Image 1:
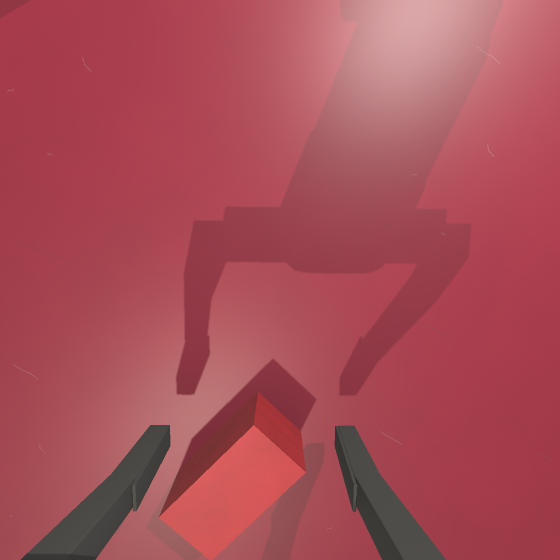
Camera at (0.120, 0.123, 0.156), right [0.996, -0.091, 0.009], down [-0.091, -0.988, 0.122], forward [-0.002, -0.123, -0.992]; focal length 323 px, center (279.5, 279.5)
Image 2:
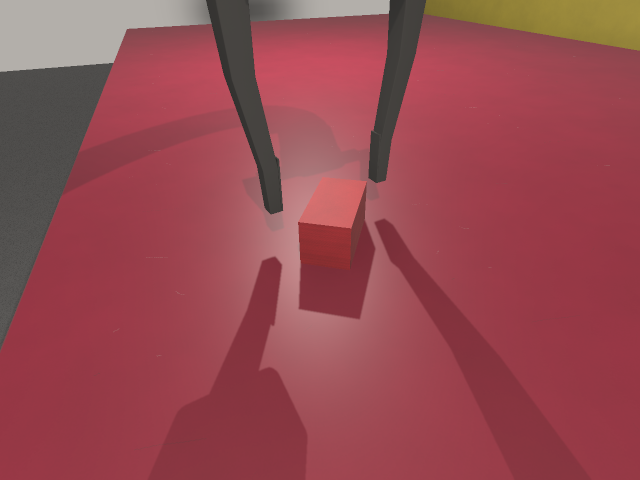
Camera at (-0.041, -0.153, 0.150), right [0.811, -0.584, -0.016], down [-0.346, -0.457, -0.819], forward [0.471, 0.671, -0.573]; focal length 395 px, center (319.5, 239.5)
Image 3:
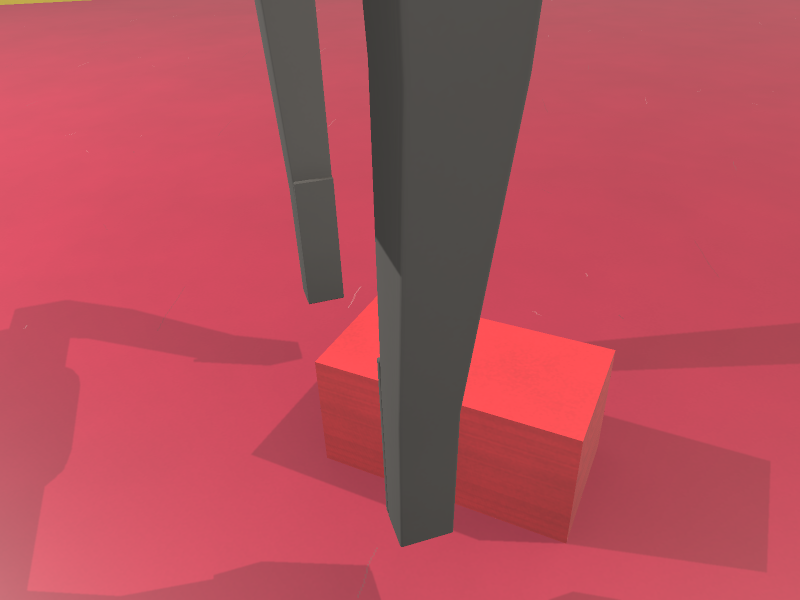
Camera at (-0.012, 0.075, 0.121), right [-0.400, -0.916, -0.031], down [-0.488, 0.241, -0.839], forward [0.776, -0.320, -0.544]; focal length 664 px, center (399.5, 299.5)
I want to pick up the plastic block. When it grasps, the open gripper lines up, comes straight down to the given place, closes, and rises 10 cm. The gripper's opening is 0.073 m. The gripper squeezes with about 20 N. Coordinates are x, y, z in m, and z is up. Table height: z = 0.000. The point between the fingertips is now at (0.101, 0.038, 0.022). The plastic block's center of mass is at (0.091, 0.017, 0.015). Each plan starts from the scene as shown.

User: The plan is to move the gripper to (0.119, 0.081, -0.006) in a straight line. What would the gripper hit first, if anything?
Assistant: The table

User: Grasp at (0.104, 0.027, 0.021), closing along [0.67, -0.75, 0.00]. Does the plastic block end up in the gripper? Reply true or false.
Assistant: true

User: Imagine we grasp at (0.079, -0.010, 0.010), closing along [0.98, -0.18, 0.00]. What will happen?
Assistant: It slips out as the fingers close.

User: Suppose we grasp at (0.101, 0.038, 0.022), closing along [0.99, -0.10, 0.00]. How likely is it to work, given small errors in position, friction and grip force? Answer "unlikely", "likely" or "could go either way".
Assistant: unlikely

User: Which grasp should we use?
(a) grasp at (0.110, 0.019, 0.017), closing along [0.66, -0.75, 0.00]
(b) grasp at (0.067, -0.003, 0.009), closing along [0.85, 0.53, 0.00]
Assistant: (a)

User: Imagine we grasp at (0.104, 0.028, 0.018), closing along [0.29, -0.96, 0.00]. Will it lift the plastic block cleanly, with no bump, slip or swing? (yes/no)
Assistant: yes

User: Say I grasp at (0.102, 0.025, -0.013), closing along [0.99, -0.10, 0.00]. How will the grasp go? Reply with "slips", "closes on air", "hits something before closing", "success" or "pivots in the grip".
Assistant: hits something before closing

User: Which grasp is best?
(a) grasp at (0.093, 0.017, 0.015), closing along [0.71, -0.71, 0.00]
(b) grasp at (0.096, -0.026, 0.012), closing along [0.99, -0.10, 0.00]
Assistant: (a)

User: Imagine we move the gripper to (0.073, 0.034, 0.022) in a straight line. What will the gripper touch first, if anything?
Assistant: The plastic block

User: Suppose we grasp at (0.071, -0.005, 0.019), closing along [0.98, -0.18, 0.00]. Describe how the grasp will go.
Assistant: It slips out as the fingers close.

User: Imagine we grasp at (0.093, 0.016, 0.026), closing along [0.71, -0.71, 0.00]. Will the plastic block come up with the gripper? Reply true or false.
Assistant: true

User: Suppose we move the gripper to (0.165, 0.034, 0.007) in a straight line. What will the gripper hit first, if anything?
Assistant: The plastic block

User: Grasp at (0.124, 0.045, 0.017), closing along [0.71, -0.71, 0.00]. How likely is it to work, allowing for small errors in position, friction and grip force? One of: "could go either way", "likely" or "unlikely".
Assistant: unlikely

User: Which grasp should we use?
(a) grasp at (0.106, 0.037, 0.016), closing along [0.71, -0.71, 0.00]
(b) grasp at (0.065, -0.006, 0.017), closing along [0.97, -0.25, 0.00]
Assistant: (a)
